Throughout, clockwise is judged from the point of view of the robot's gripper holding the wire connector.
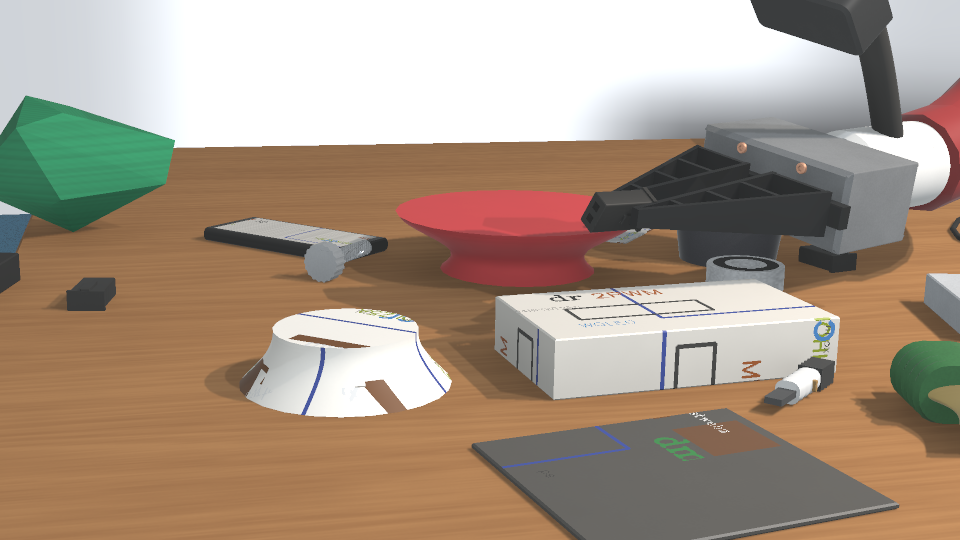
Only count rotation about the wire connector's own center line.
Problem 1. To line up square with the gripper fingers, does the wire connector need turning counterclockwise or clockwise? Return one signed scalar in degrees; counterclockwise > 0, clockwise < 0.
-25
